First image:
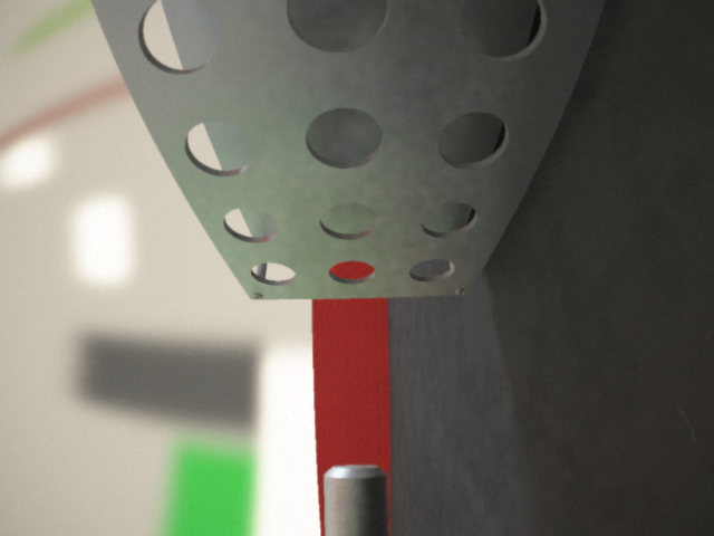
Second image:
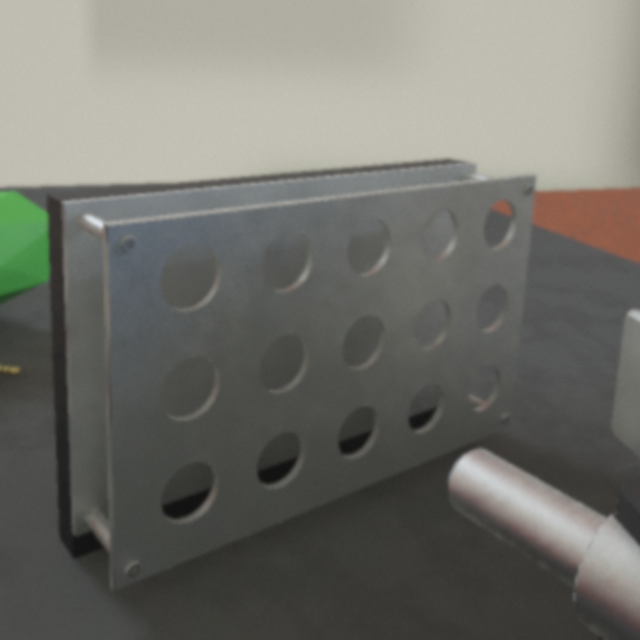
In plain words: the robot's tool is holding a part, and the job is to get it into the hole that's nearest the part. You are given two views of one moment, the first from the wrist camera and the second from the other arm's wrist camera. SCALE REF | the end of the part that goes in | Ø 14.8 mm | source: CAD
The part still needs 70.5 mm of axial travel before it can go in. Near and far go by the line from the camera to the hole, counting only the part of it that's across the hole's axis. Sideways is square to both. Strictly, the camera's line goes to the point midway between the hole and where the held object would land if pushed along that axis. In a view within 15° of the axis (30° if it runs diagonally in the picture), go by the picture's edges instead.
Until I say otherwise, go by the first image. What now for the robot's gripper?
It's lined up and straight, so guide it straight in.
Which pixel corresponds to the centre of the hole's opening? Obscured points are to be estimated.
[349, 222]
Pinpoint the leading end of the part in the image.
[355, 466]
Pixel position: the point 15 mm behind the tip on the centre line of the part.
[356, 525]
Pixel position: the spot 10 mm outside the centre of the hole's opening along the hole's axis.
[349, 249]
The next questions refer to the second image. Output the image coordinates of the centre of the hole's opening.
[284, 363]
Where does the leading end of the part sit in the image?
[464, 475]
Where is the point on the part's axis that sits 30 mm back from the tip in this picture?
[582, 547]
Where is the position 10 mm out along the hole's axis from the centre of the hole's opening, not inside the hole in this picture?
[304, 375]
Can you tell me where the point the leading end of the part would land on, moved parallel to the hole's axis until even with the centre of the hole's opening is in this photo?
[284, 366]
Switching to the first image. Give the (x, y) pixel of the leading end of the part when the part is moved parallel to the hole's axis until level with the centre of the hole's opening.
[352, 222]
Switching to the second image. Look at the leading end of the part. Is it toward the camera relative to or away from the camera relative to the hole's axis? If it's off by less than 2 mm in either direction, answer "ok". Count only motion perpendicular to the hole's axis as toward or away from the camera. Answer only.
ok
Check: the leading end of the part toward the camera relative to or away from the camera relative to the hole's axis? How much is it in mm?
Away, 0.5 mm
